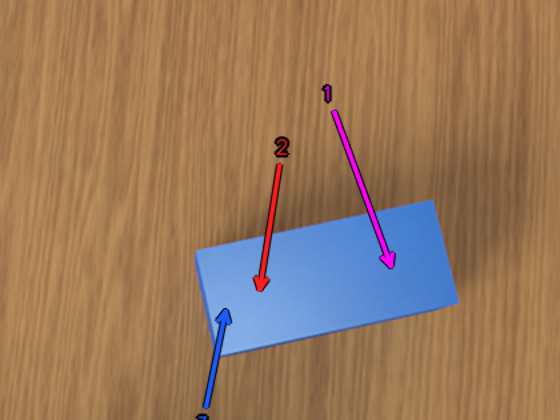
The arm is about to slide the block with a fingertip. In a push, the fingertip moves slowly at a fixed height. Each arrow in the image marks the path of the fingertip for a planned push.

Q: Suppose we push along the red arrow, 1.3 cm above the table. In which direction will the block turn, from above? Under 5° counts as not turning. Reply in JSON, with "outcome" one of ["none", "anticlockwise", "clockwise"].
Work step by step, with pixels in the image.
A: The push goes from (279, 165) to (259, 289).
In the image, it goes mostly down.
The center of mass is at (320, 282).
The push's line passes left of the center of mass.
Pushing down, left of the center of mass, turns it counterclockwise.
Answer: {"outcome": "anticlockwise"}
